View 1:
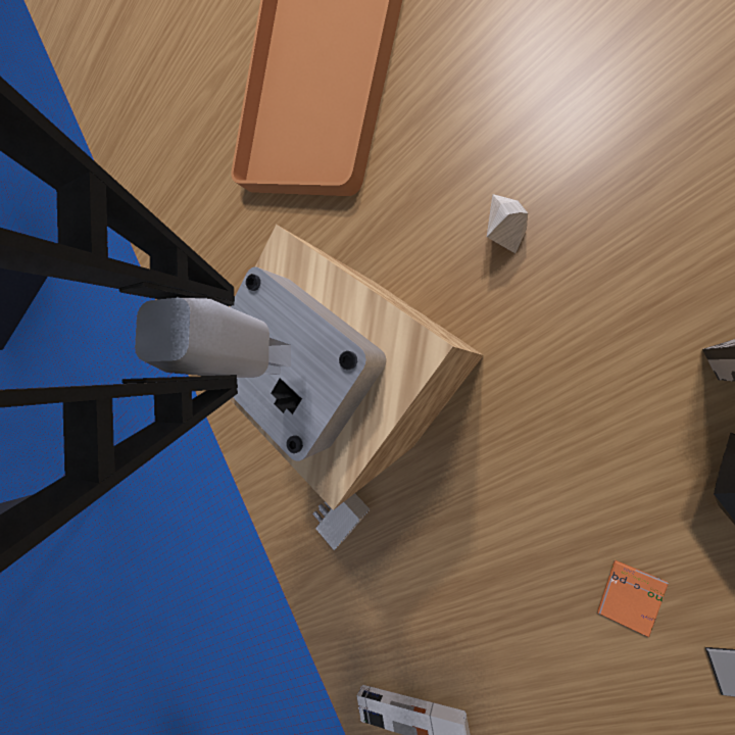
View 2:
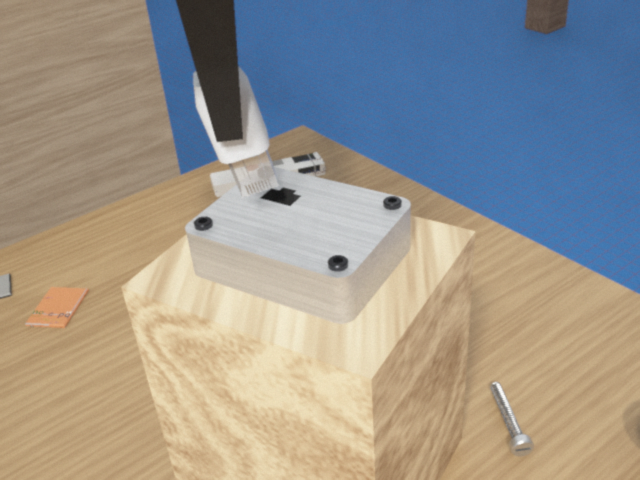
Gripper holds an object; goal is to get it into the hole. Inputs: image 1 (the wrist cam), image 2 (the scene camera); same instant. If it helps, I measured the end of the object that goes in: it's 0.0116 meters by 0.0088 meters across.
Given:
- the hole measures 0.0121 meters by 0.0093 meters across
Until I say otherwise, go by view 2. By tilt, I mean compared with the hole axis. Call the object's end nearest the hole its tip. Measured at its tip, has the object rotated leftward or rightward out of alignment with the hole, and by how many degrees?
Rightward, 12°
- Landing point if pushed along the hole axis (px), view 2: (264, 220)
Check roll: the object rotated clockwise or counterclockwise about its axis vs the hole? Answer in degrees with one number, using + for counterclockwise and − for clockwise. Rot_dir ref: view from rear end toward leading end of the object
39
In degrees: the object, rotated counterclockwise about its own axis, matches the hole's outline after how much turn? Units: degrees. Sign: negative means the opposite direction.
-39
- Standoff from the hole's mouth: 12.7 mm
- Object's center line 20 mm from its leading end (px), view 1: (231, 346)
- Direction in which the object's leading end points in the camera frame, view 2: [0.26, 0.72, 0.64]
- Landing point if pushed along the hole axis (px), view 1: (299, 357)
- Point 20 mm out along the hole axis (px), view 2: (274, 142)
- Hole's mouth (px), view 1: (286, 395)
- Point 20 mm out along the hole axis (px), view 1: (241, 402)
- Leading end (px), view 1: (273, 356)
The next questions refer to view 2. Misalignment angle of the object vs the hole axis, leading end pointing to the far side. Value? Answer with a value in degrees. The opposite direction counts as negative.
6
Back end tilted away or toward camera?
toward
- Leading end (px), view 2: (259, 185)
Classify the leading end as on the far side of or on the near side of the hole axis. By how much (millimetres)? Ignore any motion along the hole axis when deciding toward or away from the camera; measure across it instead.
13.2 mm to the near side
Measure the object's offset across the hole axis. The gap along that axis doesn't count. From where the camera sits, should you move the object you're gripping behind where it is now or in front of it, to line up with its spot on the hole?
Behind
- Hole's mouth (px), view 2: (280, 197)
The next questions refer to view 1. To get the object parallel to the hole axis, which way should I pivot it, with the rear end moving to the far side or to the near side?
Far side
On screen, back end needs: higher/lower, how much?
Lower, 5°
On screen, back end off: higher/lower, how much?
Higher, 5°
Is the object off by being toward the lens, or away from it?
Toward the lens, 6.6 mm.
